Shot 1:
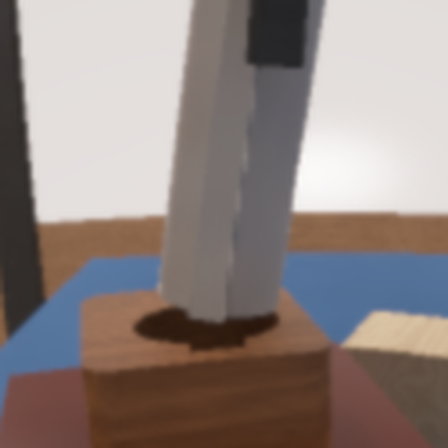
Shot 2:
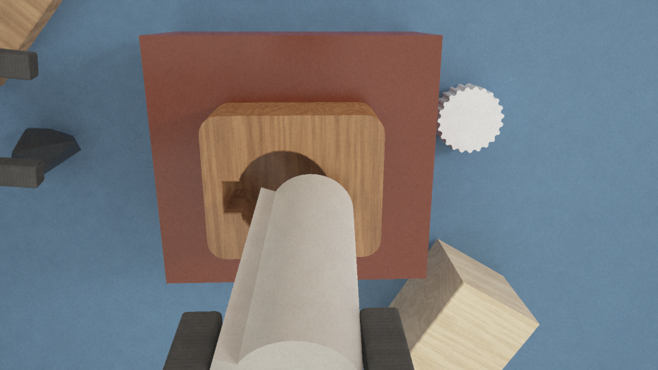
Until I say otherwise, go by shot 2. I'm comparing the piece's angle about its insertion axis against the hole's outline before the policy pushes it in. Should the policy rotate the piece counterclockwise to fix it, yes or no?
Yes.

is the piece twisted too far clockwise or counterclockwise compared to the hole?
clockwise

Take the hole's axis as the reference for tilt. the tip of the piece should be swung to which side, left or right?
left

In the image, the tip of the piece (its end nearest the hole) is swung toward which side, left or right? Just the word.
right

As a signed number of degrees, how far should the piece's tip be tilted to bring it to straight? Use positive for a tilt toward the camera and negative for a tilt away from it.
-9°

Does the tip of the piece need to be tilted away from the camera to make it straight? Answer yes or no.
yes

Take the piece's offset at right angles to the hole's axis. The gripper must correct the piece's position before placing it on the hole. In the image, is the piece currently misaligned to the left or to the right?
To the right

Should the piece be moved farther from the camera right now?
No
